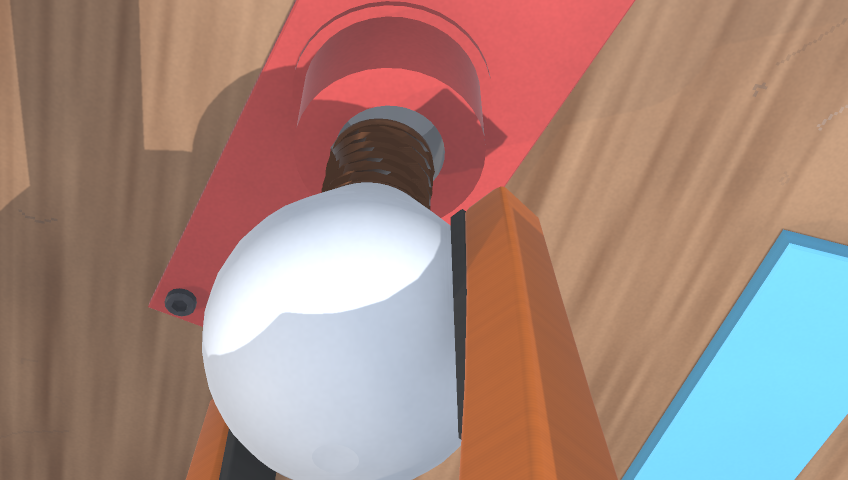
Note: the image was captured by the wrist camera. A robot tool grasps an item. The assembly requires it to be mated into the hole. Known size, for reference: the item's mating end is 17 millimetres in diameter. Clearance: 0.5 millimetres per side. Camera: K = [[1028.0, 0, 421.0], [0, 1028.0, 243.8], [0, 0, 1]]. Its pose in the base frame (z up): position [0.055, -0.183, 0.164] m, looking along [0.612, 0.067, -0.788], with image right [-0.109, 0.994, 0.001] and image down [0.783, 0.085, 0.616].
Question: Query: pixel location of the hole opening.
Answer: [389, 153]

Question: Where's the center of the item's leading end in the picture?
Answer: [382, 159]

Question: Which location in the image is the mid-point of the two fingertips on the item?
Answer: [363, 310]

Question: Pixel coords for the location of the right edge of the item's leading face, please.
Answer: [430, 163]

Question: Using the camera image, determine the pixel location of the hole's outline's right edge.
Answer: [444, 156]

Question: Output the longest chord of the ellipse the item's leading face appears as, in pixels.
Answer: 96

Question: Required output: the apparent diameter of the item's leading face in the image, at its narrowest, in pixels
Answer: 77

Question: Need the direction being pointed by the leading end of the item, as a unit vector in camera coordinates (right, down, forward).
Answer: [0.06, -0.66, 0.75]

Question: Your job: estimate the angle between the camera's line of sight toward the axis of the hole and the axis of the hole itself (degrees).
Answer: 33

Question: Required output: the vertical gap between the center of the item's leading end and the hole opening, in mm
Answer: 4.6

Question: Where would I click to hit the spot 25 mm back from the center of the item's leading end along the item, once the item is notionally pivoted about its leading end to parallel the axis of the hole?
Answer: [377, 257]

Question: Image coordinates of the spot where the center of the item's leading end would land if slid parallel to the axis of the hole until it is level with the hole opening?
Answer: [383, 144]

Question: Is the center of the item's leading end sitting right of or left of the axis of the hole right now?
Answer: Left

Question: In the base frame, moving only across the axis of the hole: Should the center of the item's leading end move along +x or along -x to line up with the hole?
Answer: +x

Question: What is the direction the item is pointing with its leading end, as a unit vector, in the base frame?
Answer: [-0.06, 0.06, -1.00]

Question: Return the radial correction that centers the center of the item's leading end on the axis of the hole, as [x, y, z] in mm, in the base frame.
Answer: [1.7, 1.2, 0.0]

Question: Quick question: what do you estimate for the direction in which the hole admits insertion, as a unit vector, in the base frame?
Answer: [0.00, 0.00, -1.00]

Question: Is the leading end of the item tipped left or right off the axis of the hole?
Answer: Right

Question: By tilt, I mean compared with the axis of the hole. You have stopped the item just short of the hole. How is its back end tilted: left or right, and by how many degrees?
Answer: Left, 4°

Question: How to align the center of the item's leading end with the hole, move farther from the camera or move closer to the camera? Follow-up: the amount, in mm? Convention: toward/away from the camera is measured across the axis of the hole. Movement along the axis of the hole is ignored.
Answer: 1.8 mm farther

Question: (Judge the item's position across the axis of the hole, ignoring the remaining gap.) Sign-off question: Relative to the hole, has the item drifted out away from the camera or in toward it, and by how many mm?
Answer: In toward the camera, 1.8 mm

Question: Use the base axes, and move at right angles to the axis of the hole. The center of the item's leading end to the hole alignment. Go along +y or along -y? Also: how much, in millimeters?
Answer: 1.2 mm +y

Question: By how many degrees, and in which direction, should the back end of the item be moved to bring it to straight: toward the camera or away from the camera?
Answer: 3°, toward the camera

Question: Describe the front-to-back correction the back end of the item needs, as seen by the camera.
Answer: Leaning toward the camera
